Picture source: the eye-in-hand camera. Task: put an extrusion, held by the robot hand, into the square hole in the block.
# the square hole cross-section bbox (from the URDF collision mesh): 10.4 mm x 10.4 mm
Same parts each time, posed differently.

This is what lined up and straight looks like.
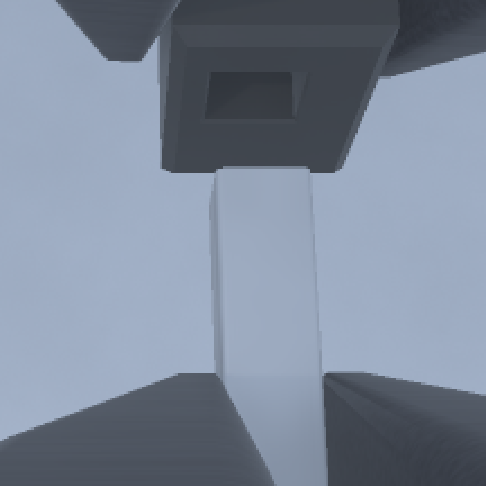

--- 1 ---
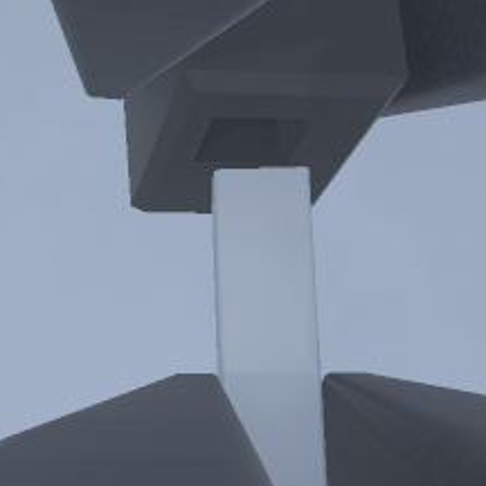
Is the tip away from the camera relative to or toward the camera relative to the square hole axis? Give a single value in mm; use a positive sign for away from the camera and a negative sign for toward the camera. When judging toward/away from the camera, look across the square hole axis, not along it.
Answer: 1.7
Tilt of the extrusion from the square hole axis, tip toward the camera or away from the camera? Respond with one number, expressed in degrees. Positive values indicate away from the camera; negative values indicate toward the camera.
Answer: 1
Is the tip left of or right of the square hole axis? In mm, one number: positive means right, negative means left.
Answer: 0.6
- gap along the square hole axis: 4.6 mm

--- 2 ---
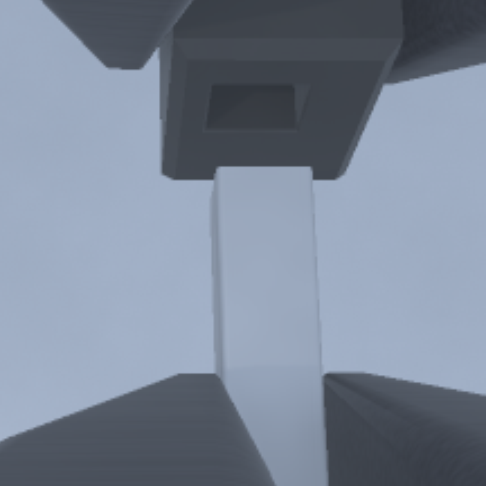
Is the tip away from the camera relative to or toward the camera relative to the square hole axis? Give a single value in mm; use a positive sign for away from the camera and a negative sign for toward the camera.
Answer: -0.1
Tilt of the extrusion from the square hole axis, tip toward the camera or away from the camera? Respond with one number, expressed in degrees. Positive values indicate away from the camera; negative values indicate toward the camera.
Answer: 0
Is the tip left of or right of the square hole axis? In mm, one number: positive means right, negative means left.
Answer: 0.0
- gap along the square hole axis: 9.1 mm

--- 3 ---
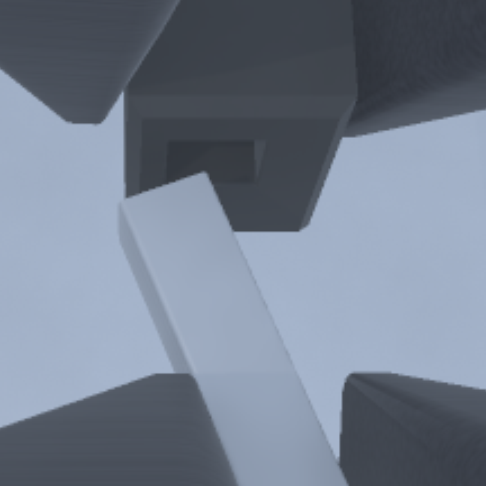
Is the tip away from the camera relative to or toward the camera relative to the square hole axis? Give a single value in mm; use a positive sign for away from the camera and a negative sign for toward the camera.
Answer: -0.3
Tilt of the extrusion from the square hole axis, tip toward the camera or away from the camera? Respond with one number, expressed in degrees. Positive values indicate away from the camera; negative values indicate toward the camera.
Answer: 1
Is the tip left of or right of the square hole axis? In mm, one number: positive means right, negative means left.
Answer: -5.8
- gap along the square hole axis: 5.0 mm

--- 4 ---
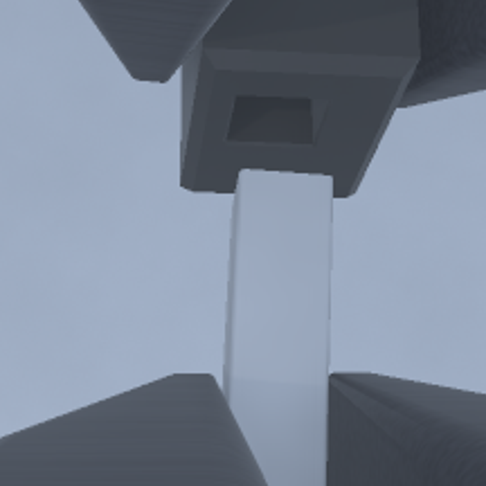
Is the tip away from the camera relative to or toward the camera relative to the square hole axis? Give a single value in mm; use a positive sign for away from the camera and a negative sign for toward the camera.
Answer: -3.6
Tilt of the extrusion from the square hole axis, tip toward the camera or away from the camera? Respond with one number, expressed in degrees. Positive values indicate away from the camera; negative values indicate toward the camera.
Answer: 2
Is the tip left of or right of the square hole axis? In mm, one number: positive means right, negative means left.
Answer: 0.4
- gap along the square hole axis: 10.9 mm
